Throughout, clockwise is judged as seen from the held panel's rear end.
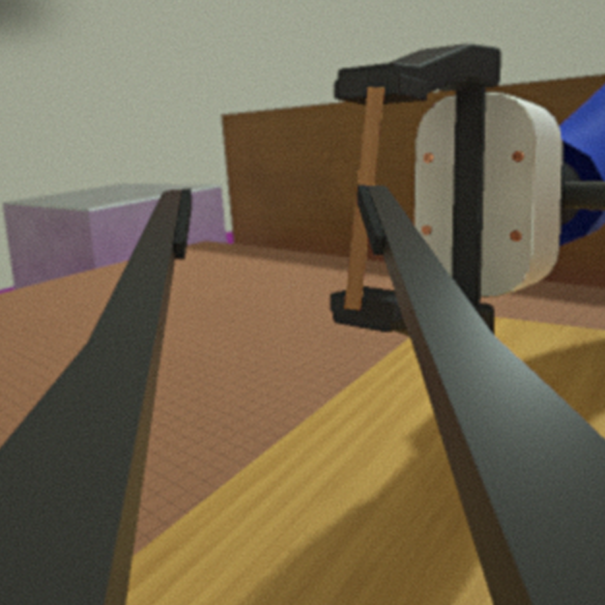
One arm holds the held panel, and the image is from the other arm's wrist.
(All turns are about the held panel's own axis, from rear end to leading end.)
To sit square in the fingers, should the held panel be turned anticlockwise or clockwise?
clockwise
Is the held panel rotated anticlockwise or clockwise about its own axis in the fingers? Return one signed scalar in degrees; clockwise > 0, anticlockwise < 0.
-5
